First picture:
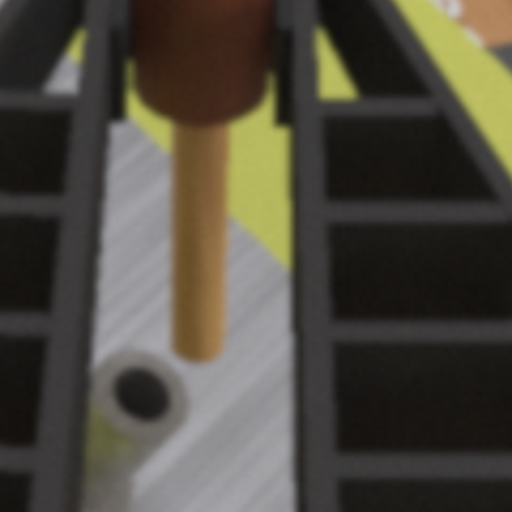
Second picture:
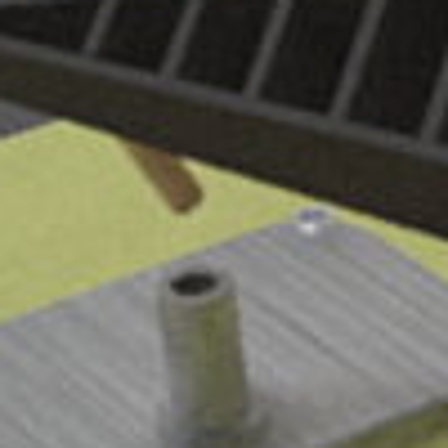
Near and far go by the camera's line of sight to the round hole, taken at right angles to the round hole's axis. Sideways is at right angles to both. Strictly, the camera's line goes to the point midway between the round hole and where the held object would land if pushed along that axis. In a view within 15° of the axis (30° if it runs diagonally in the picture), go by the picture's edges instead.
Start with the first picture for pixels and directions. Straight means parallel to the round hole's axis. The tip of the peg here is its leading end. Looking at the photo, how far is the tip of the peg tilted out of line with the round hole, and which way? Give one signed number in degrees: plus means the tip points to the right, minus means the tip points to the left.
28°
